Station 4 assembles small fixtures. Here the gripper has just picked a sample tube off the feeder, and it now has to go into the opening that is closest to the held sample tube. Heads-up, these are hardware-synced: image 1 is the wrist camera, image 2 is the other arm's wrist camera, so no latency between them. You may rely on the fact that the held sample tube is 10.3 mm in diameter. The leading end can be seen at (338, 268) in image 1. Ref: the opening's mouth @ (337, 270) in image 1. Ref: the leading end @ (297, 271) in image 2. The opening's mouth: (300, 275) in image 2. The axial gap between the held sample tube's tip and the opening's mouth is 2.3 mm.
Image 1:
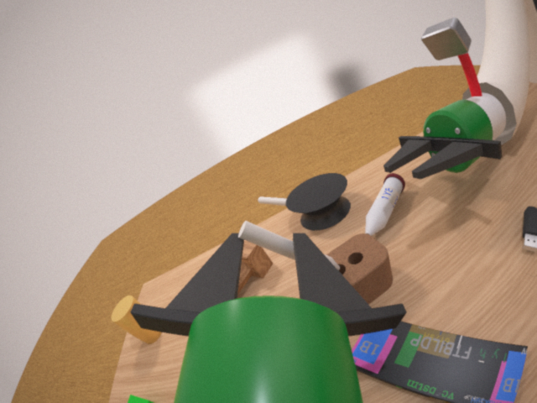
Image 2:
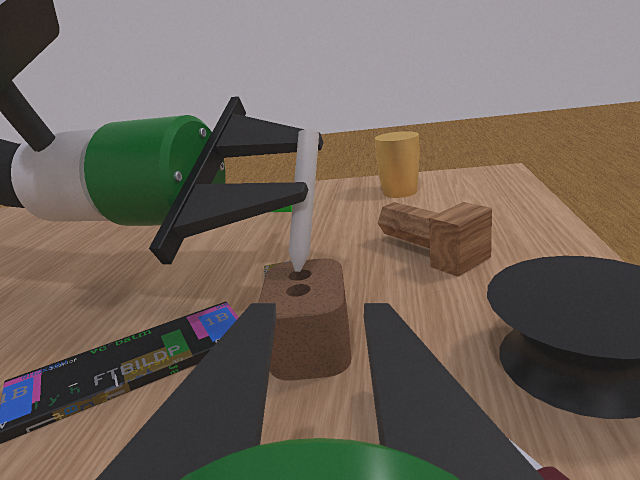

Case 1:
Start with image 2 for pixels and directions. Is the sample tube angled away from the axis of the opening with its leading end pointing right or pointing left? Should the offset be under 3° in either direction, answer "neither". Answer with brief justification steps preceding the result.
Leading end at (297, 271)
50 mm back along its center line: (305, 171)
If it were straight, that would be at (280, 169)
The difference has a component of 25.7 px right
At about 2.16 px/mm, that's 25.7 / 2.16 = 11.9 mm
Its tail end leans asin(11.9 / 50) = 14° that way, so its leading end points left
Answer: Left

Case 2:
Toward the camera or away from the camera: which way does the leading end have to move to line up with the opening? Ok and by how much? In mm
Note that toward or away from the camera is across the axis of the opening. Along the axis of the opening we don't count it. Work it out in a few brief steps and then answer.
Image 2: leading end at (297, 271), opening at (300, 275)
Image 1: leading end at (338, 268), opening at (337, 270)
Let g be the gap along the axis, d the offset away from image 2's camera, and s the offset to the right in image 2
s ≈ -0.9 mm
In image 2 it looks 1.7 mm out along the axis: 0.89 g + 0.45 d = 1.7
In image 1 it looks 0.9 mm across the axis (right is positive): -0.94 d - 0.34 s = 0.9
Solving: g = 2.2 mm, d = -0.6 mm
Answer: 0.6 mm away

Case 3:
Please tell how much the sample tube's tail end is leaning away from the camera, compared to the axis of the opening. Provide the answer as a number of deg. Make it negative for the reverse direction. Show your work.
If it were straight, the sample tube would be seen about 64° from end-on
It's seen about 96° from end-on
Its tail end leans 96 - 64 = 32° away from the camera, so its leading end points toward the camera
Answer: 32
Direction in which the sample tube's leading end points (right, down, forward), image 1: [0.88, 0.42, 0.22]
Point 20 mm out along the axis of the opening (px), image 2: (293, 236)
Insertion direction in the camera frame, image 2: [0.13, 0.91, 0.39]
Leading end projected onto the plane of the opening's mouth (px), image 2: (298, 276)
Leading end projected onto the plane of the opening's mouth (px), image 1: (339, 270)
